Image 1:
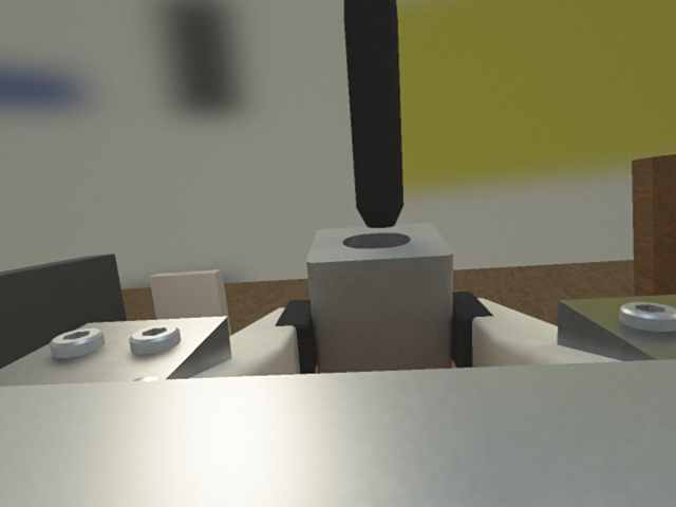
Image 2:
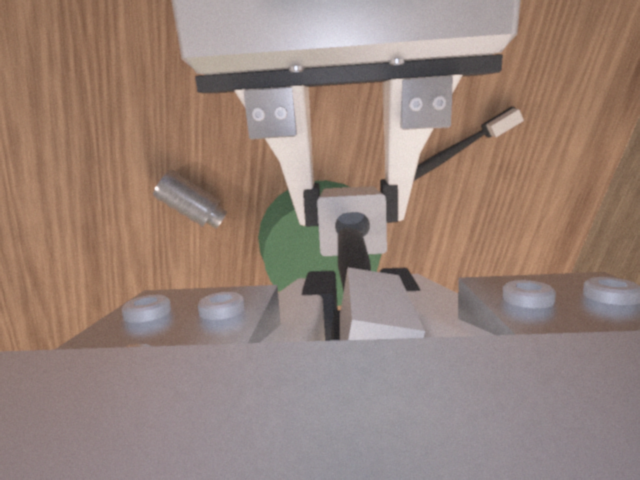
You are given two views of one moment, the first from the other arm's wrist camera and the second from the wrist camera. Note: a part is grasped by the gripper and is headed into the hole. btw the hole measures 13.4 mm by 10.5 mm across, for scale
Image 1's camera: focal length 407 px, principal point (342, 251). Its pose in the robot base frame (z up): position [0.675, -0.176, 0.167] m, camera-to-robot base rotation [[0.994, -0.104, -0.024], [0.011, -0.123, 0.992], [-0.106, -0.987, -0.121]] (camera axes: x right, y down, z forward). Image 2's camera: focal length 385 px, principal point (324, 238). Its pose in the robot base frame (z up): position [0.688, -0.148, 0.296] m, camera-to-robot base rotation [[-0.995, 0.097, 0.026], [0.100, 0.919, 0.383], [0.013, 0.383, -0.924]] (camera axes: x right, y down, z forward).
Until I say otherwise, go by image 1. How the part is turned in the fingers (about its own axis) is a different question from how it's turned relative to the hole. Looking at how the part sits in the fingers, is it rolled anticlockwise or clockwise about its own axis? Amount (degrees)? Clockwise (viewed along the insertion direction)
12 degrees clockwise
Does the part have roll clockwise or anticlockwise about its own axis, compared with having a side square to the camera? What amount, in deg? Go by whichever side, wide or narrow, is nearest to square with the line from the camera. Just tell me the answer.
9 degrees clockwise
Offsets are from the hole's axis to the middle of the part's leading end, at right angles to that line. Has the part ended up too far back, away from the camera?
Yes
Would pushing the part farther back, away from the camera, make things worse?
Yes
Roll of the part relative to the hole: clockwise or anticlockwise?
clockwise
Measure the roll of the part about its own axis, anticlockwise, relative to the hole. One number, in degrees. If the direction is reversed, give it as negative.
-12
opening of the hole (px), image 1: (376, 240)
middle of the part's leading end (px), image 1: (380, 225)
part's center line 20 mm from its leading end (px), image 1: (375, 122)
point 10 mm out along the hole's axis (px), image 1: (374, 189)
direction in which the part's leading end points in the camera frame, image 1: [0.07, 0.96, 0.28]
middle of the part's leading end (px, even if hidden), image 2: (350, 234)
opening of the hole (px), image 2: (352, 225)
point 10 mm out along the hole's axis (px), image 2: (353, 230)
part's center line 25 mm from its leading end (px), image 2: (352, 252)
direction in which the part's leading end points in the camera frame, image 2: [0.04, -0.23, 0.97]
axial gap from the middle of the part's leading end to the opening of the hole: 2.2 mm
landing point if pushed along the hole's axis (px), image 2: (349, 233)
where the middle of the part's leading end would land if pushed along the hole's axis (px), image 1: (381, 236)
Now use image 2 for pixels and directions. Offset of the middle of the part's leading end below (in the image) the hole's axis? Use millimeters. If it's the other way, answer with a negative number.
3.0
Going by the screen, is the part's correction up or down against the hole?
The correction is up on the screen.
